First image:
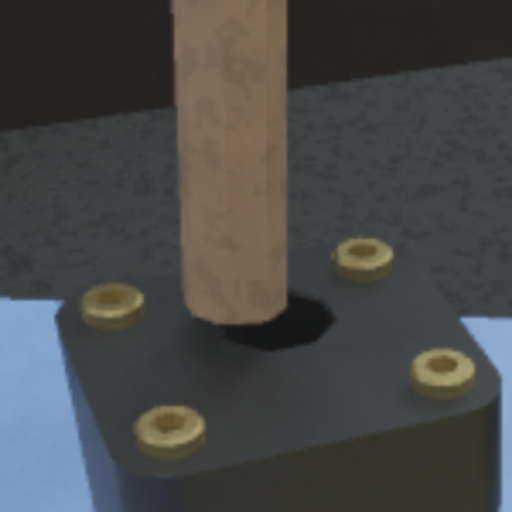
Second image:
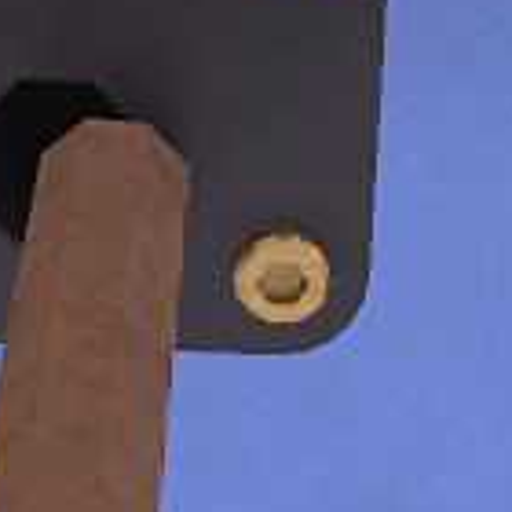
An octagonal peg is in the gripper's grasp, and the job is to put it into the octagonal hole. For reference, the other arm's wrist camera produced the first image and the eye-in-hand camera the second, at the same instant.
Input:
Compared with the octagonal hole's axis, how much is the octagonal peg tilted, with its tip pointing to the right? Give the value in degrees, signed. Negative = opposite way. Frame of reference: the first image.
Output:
-5

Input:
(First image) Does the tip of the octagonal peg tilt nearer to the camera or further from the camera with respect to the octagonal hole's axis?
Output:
nearer

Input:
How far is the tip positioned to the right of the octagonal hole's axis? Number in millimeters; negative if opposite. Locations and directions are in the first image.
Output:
-3.7

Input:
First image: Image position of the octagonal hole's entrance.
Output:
[275, 318]

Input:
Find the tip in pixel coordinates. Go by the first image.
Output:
[235, 305]

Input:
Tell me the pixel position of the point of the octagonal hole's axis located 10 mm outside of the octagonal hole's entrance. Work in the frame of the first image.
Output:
[266, 223]

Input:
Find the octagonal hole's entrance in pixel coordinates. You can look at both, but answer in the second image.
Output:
[53, 163]

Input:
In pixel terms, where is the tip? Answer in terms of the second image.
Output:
[114, 186]

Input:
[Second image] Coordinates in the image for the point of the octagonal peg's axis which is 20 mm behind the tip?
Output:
[89, 358]

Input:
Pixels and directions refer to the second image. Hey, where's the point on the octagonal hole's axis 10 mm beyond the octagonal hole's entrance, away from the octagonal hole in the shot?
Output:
[58, 228]

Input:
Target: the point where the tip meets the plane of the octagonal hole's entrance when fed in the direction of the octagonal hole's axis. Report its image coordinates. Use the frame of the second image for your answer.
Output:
[112, 175]

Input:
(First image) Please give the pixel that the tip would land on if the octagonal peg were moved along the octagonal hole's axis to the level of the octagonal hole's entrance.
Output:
[237, 322]

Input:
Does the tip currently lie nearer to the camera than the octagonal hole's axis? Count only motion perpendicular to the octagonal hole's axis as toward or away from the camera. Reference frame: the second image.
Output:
no
